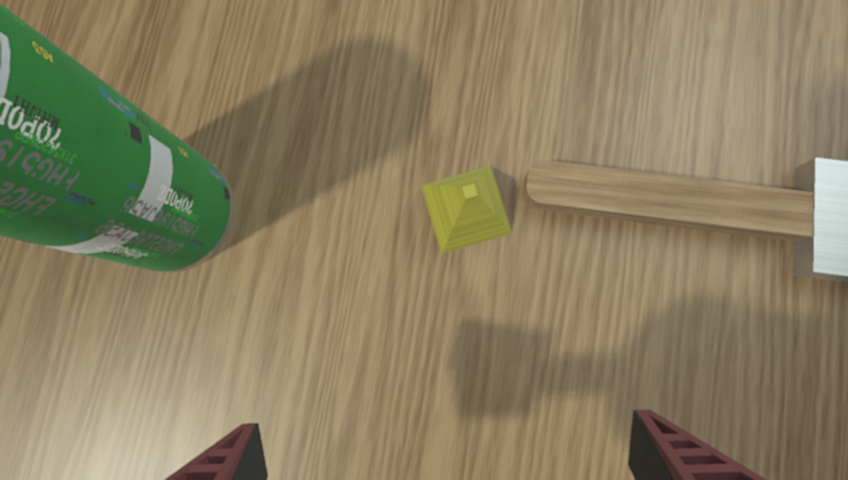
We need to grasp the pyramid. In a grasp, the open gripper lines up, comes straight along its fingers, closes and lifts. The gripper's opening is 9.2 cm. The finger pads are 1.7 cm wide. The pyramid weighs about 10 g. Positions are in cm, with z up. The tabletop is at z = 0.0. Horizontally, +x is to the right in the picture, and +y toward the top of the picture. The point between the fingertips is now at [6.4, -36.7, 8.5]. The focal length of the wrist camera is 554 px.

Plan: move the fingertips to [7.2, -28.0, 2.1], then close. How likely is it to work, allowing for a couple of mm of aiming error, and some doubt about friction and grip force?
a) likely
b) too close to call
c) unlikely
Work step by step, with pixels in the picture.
Open fingertips: [346, 184] and [581, 173]
Their height above the table: 2.1 cm
Way in: clear.
The fingers overlap it by 1.3 cm from their tips.
Width at the pads: 1.6 cm
Once gripped, the pads press on it about 30° from head-on.
Weight: about 10 g
Center of mass: [467, 204]
The pads can hold that.
Answer: a

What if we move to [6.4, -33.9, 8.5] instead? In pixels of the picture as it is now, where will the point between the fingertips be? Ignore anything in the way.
[444, 329]

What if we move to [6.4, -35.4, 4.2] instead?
[444, 376]

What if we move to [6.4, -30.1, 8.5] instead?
[443, 186]

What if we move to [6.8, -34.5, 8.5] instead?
[457, 353]

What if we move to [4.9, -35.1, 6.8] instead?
[392, 371]
